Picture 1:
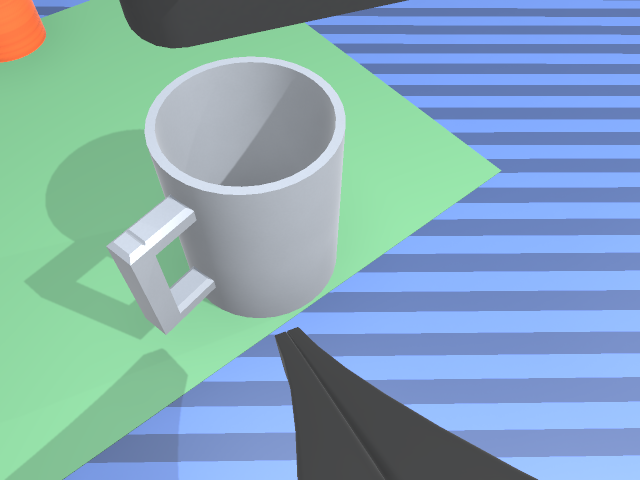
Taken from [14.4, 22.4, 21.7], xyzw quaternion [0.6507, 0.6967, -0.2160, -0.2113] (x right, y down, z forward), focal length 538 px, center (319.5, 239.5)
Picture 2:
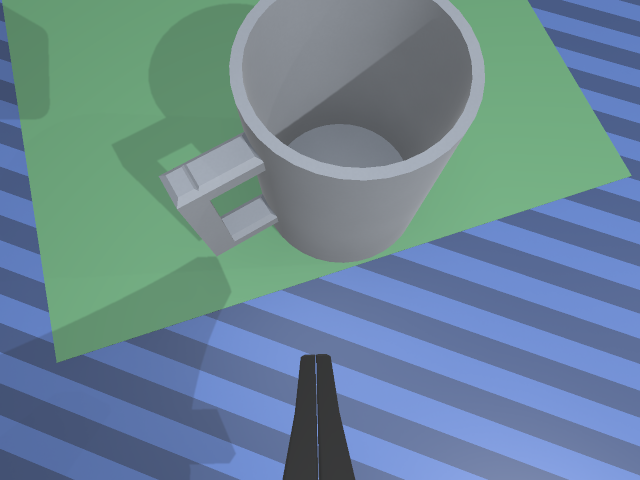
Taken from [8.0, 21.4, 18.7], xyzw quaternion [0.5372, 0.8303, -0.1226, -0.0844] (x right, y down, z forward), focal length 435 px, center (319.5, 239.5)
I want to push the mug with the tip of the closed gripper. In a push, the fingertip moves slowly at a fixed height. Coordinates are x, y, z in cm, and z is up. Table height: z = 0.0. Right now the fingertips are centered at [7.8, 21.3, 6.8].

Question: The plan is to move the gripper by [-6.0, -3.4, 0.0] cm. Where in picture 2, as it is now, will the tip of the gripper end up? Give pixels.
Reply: [295, 136]

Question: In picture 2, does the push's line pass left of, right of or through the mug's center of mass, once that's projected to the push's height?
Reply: Left of it

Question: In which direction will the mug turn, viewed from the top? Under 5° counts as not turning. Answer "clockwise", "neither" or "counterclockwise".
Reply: clockwise

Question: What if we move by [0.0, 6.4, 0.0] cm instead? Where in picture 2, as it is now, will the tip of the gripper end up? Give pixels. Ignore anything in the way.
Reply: [553, 478]

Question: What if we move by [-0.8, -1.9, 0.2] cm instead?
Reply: [262, 307]
